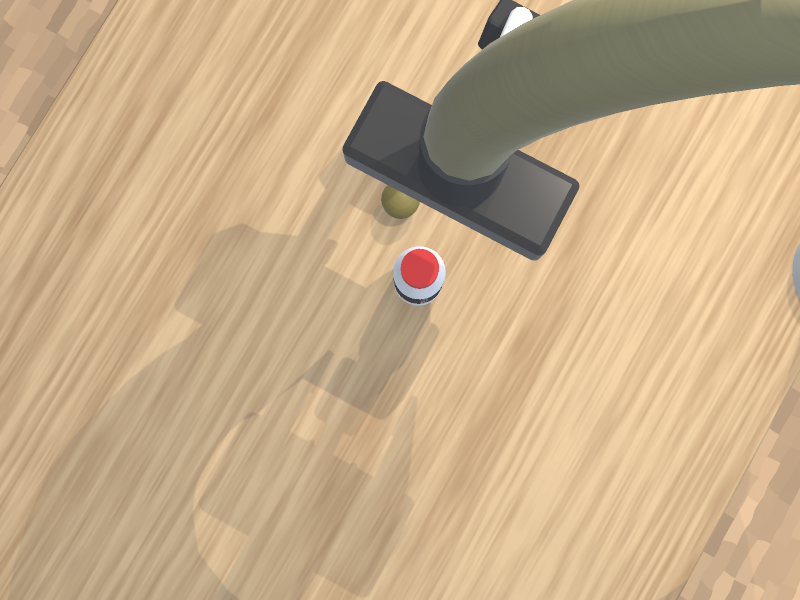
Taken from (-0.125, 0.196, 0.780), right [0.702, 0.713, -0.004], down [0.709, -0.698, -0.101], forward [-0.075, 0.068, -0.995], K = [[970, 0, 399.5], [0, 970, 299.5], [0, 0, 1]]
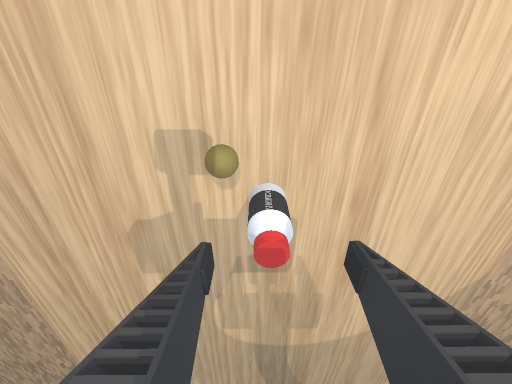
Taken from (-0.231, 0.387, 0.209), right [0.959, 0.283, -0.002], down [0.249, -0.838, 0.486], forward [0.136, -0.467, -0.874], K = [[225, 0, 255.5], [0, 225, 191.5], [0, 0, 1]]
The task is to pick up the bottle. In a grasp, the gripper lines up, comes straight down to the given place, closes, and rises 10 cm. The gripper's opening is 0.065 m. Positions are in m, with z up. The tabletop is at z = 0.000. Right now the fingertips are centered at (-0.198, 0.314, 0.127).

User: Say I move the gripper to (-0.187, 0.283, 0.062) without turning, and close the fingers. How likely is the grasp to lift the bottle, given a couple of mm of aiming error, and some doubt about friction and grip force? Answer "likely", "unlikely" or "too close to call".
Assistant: too close to call

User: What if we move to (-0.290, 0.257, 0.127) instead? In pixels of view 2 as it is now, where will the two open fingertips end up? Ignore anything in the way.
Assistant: (28, 291) and (144, 290)

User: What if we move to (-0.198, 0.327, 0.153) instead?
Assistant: (208, 278) and (387, 276)

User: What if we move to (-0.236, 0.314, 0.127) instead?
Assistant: (132, 236) and (271, 235)

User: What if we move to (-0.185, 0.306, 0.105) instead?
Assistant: (237, 240) and (346, 239)
